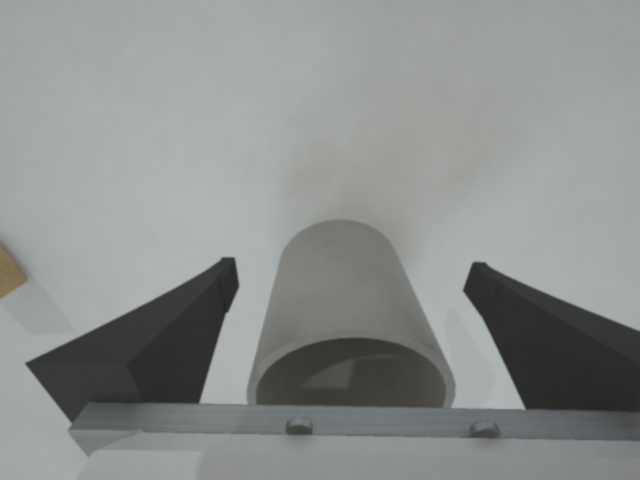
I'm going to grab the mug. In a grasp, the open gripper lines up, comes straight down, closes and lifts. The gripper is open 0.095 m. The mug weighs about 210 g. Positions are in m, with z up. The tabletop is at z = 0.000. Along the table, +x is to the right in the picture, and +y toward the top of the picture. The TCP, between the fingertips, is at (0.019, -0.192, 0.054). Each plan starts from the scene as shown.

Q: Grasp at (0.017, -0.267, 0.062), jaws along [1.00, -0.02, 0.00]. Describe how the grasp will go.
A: It's held firmly, and lifts cleanly.

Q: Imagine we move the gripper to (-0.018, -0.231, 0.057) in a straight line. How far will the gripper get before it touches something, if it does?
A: About 0.021 m

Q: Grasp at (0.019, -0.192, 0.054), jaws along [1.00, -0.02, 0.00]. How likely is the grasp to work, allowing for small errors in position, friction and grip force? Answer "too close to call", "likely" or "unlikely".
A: unlikely
